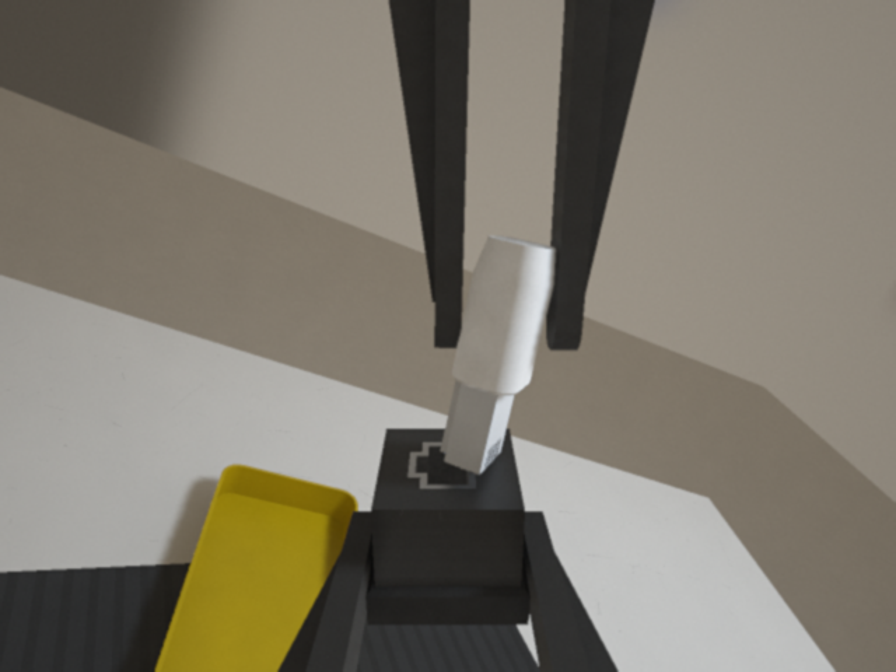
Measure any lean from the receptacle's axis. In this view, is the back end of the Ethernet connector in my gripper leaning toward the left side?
No

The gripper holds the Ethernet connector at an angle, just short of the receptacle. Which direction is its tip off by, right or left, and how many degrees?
Left, 11 degrees

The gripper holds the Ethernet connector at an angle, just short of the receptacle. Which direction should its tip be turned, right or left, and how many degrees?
Right, 11 degrees

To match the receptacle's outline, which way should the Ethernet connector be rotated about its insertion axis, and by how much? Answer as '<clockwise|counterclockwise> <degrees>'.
counterclockwise 24

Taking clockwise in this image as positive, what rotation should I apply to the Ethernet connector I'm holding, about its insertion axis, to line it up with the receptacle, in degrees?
-24°

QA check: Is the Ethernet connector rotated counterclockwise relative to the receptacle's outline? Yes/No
No

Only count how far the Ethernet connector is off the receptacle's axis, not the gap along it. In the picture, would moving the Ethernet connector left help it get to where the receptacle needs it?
Yes

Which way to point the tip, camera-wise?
Away from the camera.

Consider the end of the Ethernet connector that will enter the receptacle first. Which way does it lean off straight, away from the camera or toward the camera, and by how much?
Toward the camera, 8°
